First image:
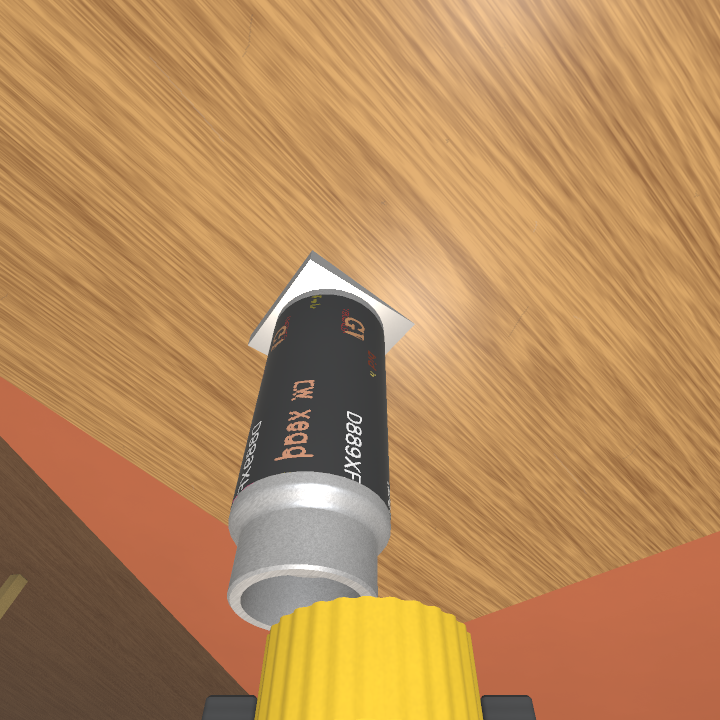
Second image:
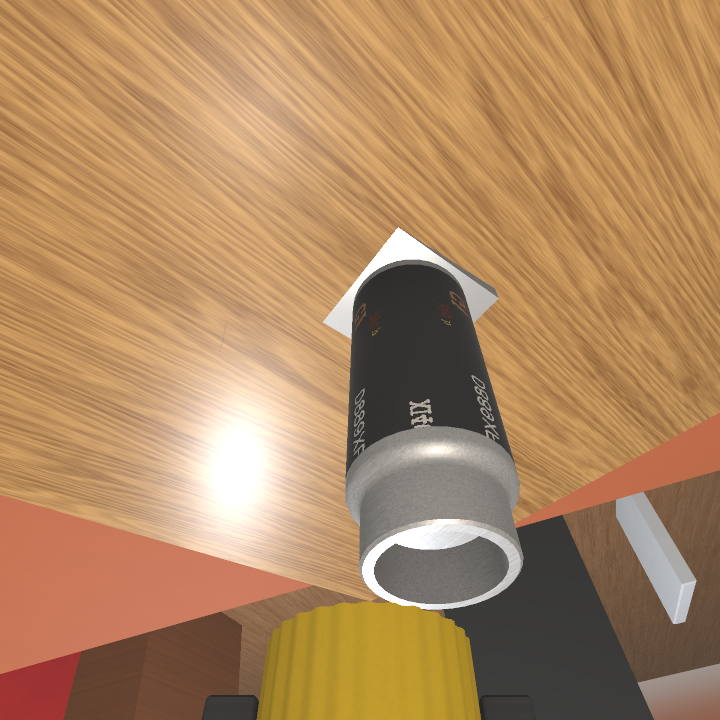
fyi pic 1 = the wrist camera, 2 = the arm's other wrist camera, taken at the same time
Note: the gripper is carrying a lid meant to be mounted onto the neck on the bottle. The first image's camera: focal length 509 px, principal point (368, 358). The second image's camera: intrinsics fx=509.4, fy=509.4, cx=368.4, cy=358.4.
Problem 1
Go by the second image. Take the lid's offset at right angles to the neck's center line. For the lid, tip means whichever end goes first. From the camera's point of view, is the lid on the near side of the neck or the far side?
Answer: The far side.
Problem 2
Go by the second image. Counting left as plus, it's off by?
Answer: 16 mm
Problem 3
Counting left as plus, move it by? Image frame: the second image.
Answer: -16 mm
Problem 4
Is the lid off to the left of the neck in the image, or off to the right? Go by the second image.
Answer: It's off to the left.
